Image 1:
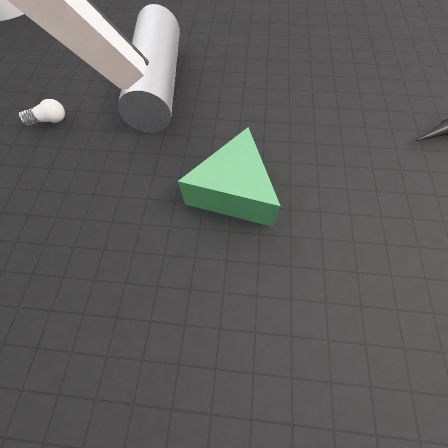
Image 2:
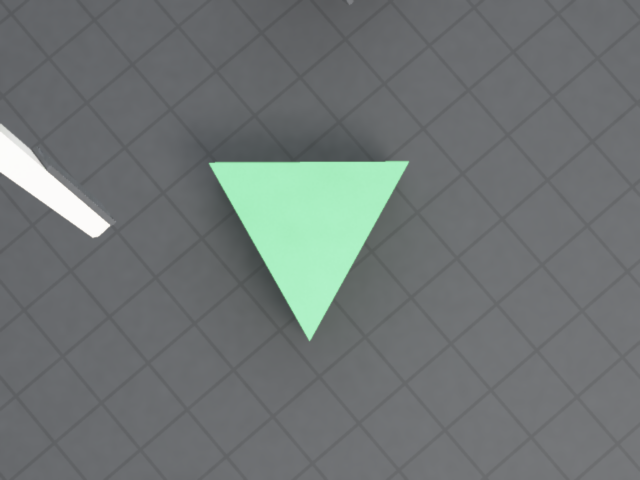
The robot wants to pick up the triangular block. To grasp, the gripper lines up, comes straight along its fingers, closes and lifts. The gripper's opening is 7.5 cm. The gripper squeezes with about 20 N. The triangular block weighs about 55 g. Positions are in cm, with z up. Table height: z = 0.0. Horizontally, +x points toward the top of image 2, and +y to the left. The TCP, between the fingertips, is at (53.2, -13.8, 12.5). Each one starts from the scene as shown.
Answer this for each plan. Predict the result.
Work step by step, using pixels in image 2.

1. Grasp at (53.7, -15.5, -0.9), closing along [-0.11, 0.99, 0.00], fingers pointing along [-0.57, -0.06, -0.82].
Open fingertips: (207, 176) and (407, 154)
Their height above the table: -0.9 cm
Way in: a finger hits the table at (200, 143).
Answer: A finger hits the table on the way in.

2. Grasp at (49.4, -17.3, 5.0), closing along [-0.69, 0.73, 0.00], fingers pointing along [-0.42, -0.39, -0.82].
Open fingertips: (274, 357) and (450, 191)
Their height above the table: 5.0 cm
Way in: clear.
Between the pads: nothing. They close 3.0 cm to the side of it.
Answer: The fingers miss it, and close on air.
